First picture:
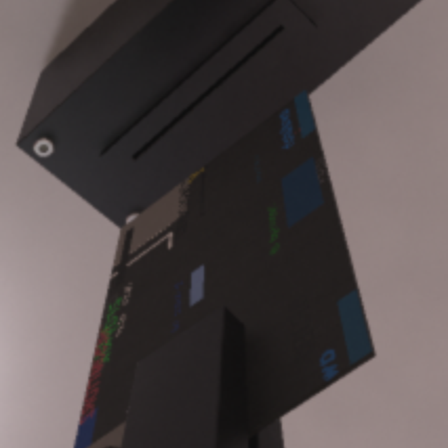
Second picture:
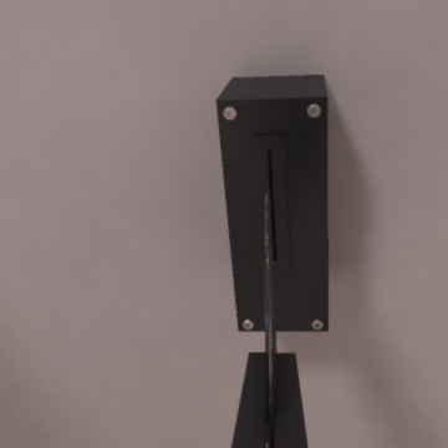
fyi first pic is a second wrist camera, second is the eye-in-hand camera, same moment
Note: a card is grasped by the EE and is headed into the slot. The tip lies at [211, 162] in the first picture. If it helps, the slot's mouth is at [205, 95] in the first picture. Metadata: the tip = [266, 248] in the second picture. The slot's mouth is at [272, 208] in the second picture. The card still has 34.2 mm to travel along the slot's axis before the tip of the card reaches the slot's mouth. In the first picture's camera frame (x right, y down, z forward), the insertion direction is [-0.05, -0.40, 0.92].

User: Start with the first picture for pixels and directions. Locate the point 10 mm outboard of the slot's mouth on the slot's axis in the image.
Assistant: [207, 112]
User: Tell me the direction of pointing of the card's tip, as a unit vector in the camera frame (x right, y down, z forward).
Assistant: [0.01, -0.33, 0.94]
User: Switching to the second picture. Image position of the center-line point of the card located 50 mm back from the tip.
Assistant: [269, 337]
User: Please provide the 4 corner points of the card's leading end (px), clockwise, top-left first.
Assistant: [266, 185], [268, 185], [266, 304], [264, 304]
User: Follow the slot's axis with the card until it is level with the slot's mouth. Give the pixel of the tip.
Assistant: [272, 208]
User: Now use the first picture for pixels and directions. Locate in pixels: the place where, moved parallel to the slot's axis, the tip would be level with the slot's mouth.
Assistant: [206, 94]
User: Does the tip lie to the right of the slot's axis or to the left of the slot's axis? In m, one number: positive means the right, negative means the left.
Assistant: 0.0001
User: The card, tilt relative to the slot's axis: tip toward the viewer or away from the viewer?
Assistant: away
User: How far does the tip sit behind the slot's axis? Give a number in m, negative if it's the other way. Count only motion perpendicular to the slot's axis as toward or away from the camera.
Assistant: 0.0000
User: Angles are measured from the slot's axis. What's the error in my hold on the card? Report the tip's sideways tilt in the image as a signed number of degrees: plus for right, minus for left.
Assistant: 3°
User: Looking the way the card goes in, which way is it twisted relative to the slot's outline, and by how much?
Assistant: Clockwise, 4°
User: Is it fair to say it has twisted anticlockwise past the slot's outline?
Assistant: No
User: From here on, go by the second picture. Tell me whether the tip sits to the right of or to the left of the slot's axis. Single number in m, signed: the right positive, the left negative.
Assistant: 0.0000
